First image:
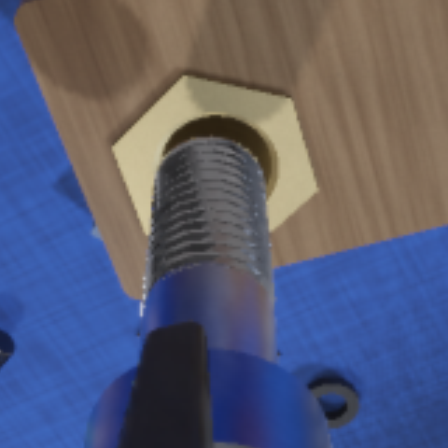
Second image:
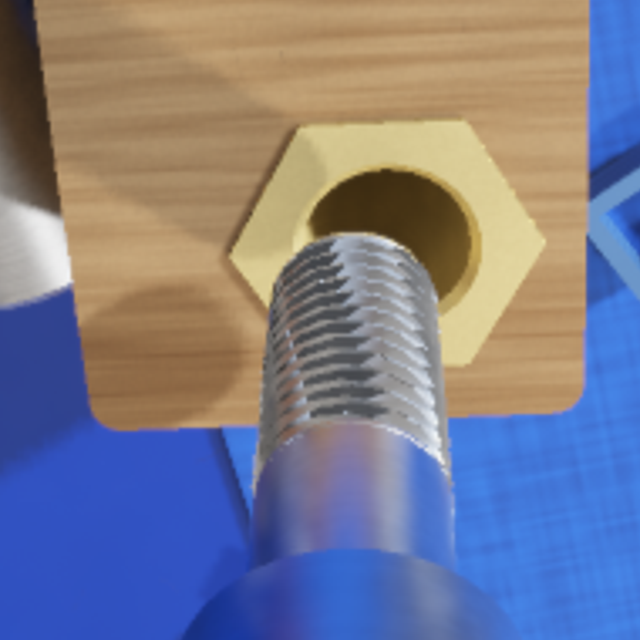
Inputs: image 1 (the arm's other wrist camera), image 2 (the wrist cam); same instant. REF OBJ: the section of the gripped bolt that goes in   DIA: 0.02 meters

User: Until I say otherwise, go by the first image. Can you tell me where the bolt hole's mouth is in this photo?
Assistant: (216, 169)
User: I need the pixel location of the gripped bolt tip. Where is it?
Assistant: (209, 184)
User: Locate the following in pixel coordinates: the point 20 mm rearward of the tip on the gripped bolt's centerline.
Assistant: (208, 245)
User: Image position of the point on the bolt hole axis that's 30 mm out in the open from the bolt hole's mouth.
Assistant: (216, 256)
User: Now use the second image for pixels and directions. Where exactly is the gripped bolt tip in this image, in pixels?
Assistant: (352, 303)
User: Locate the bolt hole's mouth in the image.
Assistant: (387, 249)
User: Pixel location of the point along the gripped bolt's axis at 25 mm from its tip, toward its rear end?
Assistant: (352, 418)
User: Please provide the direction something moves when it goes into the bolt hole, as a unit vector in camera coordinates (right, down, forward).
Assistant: [0.01, -0.55, 0.84]
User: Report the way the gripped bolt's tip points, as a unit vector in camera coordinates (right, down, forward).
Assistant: [0.01, -0.55, 0.84]
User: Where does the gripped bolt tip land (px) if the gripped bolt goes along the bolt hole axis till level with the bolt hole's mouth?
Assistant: (352, 251)
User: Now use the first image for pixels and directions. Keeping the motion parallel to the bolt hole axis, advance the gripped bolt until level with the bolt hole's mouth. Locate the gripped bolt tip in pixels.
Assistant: (209, 149)
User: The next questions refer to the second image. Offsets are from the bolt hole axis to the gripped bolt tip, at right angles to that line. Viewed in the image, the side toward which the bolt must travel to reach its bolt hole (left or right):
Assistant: Right
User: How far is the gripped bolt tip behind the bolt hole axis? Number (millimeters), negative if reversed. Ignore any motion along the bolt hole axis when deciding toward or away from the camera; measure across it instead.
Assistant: 0.1
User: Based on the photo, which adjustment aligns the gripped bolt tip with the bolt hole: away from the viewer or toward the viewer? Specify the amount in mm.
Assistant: 0.1 mm toward
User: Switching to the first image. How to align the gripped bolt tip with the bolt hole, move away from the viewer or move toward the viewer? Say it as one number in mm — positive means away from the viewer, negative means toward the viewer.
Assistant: 4.1
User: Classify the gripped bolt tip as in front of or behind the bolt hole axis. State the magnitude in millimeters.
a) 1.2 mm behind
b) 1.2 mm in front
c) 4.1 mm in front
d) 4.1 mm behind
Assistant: c
